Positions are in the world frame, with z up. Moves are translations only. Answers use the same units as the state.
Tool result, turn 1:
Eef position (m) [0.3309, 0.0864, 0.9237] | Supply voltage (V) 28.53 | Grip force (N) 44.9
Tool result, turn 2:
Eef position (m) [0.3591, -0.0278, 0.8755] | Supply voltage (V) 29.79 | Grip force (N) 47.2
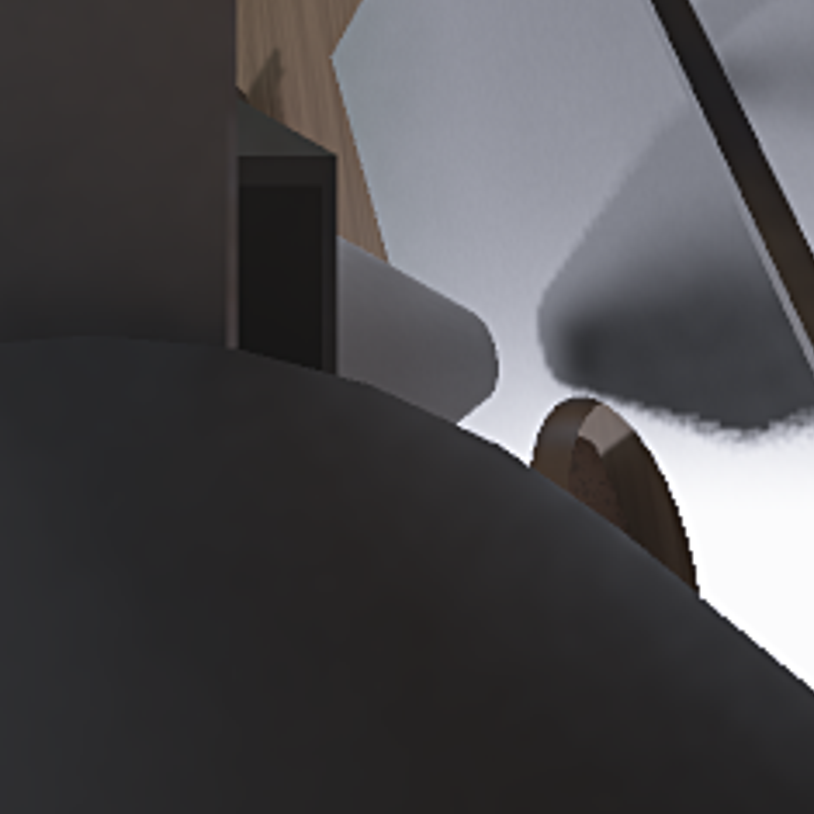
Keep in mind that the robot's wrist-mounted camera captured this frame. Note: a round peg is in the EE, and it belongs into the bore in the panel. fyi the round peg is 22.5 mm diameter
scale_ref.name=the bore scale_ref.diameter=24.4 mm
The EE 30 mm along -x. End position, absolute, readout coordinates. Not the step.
[0.3291, -0.0278, 0.8755]

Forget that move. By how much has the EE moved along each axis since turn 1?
[0.0282, -0.1142, -0.0482]

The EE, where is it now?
[0.3591, -0.0278, 0.8755]
